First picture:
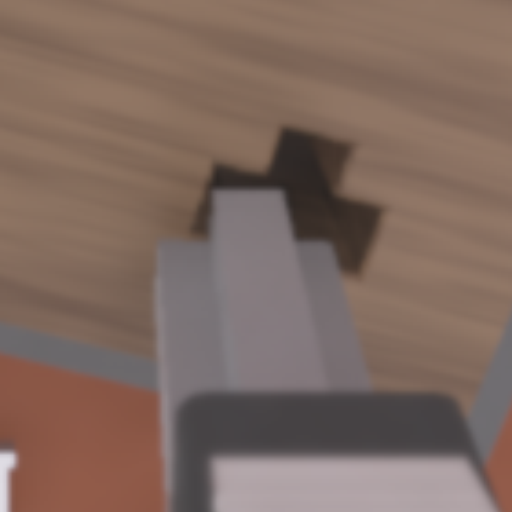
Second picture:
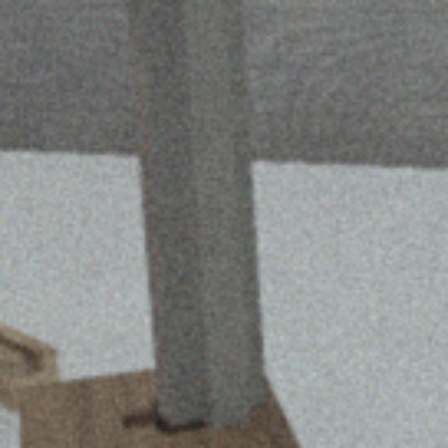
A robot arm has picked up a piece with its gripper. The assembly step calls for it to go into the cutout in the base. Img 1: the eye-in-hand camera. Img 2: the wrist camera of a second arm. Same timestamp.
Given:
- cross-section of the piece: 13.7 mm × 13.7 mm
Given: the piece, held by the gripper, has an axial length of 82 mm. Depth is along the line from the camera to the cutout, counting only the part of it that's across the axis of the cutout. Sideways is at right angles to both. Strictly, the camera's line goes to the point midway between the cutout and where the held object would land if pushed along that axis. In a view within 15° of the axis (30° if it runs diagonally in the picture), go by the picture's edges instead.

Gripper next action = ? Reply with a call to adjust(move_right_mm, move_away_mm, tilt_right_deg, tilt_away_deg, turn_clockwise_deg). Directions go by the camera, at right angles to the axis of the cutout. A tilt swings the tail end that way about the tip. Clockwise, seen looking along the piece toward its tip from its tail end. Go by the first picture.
adjust(4.8, -2.3, 3, 2, 15)

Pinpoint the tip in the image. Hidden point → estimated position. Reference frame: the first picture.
x=242, y=272

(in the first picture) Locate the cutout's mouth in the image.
x=288, y=221

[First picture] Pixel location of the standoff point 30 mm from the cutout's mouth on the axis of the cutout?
x=347, y=370

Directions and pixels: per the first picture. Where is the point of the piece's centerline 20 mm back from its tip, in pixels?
x=257, y=366

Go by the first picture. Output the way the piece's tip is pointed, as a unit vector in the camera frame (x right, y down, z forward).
[0.04, -0.50, 0.86]

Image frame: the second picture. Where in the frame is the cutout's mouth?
x=176, y=412

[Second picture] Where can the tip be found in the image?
x=213, y=409

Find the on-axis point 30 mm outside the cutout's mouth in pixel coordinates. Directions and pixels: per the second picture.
x=159, y=199

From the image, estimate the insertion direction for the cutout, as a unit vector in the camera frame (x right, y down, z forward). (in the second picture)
[0.05, 0.99, 0.13]

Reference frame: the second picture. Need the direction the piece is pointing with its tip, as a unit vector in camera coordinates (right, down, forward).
[0.03, 0.98, 0.19]

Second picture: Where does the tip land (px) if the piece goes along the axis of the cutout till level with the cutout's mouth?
x=213, y=413

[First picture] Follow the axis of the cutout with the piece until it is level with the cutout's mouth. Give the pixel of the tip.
x=241, y=269

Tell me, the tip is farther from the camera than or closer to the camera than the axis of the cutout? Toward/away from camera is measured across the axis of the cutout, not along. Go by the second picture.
Closer

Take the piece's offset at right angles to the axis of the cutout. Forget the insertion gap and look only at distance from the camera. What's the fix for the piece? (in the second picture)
Move it away from the camera.
